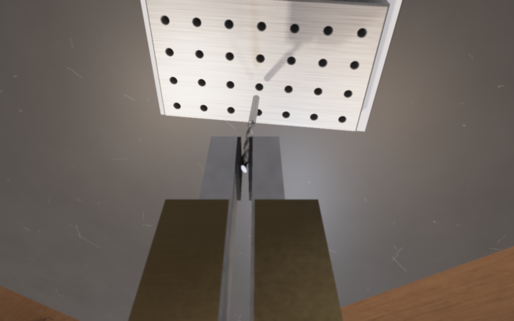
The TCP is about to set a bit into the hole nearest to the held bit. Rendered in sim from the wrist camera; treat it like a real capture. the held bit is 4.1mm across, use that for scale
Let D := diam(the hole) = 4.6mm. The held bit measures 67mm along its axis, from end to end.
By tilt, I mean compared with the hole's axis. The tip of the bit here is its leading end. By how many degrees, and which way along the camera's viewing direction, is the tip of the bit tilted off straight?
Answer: 2° away from the camera
